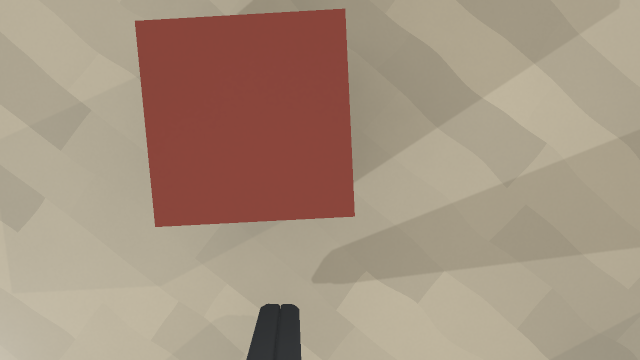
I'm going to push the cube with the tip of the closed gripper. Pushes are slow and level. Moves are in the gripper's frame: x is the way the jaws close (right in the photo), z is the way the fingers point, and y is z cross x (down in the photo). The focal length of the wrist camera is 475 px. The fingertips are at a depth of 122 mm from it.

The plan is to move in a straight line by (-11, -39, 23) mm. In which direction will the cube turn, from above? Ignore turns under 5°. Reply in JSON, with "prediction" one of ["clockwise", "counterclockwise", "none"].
{"prediction": "clockwise"}

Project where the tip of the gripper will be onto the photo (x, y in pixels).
(236, 130)

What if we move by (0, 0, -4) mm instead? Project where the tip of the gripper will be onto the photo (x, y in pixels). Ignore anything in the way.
(279, 324)
